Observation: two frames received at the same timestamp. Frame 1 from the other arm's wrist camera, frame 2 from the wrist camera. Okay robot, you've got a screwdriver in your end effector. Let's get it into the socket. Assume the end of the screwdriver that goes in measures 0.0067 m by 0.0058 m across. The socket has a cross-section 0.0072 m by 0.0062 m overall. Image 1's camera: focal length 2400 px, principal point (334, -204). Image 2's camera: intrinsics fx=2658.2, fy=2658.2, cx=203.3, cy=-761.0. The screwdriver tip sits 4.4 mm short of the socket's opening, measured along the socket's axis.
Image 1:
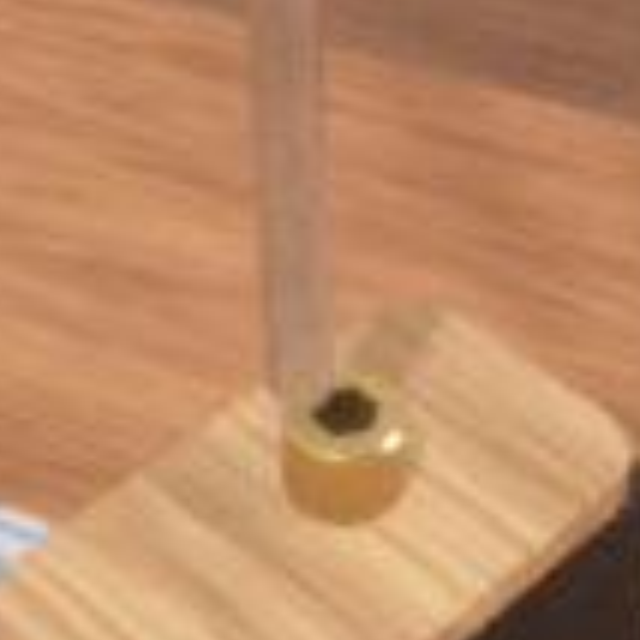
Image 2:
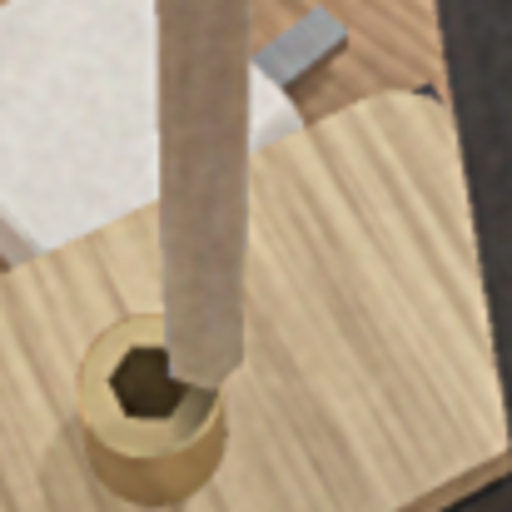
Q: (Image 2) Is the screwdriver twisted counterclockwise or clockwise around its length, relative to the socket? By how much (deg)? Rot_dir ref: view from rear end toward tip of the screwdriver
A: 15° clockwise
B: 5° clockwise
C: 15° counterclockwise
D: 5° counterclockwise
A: A
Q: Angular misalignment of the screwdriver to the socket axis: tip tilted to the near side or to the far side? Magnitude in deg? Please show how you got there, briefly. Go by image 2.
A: If it were straight, the screwdriver would be seen about 27° from end-on
It's seen about 26° from end-on
Its rear end leans 27 - 26 = 1° to the near side, so its tip points to the far side
Answer: 1° to the far side
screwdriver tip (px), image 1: (300, 389)
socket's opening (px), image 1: (345, 411)
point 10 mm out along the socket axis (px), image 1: (346, 333)
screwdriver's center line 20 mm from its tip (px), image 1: (293, 227)
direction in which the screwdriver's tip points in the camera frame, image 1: [0.03, 0.86, 0.50]
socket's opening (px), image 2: (150, 381)
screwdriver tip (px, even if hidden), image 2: (203, 353)
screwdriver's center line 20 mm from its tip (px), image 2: (203, 227)
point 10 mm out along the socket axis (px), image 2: (143, 321)
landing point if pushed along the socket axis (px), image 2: (205, 379)
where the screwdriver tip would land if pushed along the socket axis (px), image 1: (300, 422)
